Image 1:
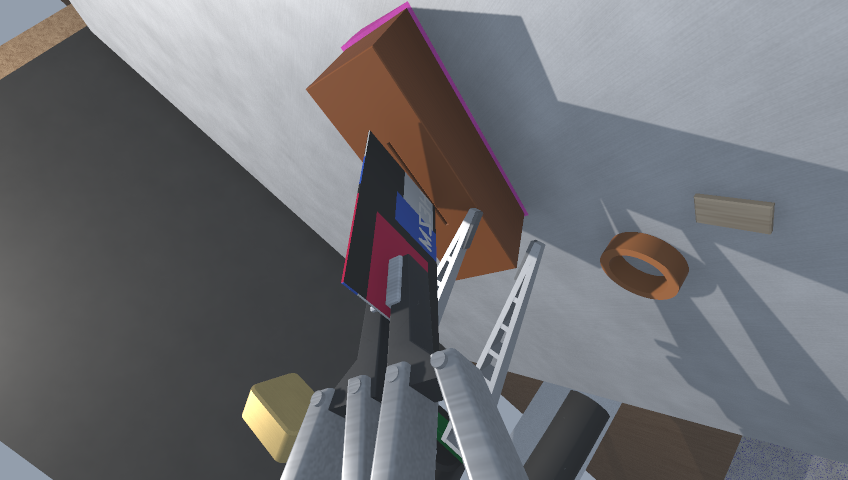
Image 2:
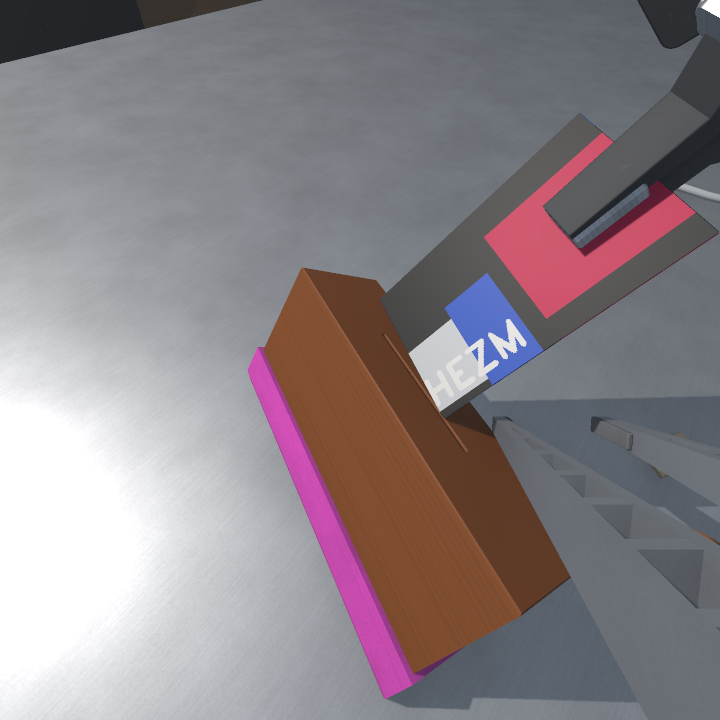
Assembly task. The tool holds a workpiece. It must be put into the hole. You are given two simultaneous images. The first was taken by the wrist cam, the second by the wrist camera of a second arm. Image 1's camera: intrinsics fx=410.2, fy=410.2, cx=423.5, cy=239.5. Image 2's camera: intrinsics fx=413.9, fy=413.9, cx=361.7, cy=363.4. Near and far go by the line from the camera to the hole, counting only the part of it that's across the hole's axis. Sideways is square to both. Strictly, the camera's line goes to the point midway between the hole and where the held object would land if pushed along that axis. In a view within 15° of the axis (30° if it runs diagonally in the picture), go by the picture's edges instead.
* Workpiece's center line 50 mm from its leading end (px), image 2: (527, 259)
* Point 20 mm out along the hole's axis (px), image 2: (453, 345)

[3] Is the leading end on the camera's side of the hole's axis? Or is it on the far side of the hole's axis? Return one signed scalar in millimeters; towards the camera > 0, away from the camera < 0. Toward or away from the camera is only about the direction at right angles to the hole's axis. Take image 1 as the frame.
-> 7.6
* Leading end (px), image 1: (404, 172)

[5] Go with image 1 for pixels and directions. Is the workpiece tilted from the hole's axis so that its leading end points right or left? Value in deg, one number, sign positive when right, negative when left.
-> -14
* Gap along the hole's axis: 3.8 mm
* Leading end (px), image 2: (409, 354)
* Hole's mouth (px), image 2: (420, 386)
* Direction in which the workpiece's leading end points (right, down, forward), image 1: [0.00, -0.71, 0.70]
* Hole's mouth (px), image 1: (419, 186)
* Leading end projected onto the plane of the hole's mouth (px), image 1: (406, 167)
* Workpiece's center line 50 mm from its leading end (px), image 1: (400, 247)
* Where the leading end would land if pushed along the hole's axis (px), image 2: (403, 361)

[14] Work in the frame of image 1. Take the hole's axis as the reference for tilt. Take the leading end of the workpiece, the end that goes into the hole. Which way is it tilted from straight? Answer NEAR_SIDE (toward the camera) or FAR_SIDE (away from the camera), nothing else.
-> FAR_SIDE

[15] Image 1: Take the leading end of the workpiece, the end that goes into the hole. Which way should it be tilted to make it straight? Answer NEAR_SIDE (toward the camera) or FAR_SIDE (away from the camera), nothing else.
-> NEAR_SIDE
